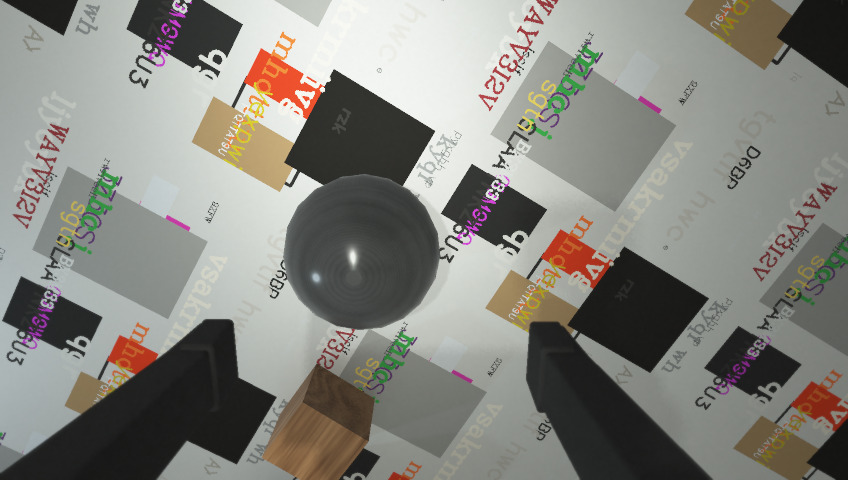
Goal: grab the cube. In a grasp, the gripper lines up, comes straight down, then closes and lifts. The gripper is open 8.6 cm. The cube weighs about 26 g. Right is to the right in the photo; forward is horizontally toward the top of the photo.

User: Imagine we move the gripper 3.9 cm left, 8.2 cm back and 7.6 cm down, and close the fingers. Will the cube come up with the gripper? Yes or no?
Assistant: Yes

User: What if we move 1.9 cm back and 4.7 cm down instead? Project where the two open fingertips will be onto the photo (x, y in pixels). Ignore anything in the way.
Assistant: (280, 336) and (502, 337)

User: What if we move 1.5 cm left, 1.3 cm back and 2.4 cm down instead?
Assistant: (218, 352) and (468, 353)
